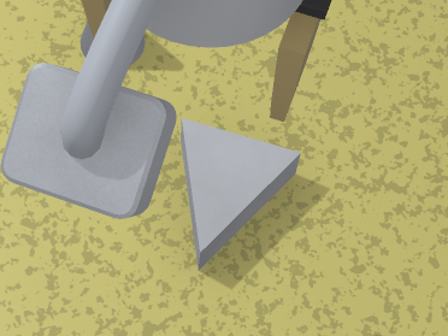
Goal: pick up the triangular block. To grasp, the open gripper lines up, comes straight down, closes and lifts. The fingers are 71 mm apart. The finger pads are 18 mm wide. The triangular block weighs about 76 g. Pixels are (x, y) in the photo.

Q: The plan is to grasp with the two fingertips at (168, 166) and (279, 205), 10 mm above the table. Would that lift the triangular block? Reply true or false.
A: true
